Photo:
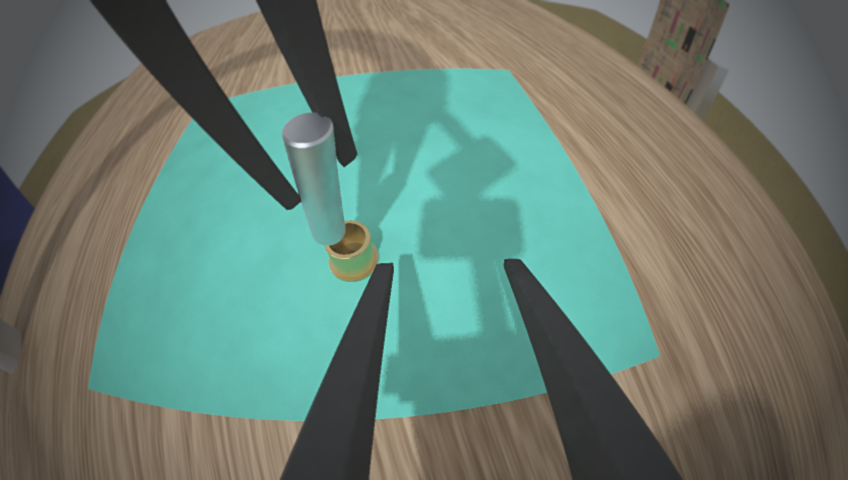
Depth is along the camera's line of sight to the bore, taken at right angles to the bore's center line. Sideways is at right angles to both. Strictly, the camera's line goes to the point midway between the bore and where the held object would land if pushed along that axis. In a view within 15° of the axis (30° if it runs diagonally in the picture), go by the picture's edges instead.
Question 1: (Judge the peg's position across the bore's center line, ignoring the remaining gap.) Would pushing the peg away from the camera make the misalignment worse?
No
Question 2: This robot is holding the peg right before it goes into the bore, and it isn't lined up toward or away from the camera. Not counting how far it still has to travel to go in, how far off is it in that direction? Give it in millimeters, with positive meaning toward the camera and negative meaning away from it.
+6 mm
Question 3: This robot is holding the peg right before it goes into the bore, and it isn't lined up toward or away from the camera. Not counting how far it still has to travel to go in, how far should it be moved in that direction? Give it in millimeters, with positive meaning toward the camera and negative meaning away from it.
-6 mm
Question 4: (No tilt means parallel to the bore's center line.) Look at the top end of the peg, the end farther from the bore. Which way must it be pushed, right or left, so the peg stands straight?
Left
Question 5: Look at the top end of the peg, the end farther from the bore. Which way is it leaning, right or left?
Right
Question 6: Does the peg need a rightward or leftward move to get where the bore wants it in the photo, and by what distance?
Rightward, 7 mm
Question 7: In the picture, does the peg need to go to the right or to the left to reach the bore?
It needs to go to the right.
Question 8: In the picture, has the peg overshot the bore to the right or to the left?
It has overshot to the left.
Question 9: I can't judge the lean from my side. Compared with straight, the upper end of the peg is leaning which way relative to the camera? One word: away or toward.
toward
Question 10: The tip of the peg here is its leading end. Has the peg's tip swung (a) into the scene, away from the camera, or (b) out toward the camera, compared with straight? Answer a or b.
a
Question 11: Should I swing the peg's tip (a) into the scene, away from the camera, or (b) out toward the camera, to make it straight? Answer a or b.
b
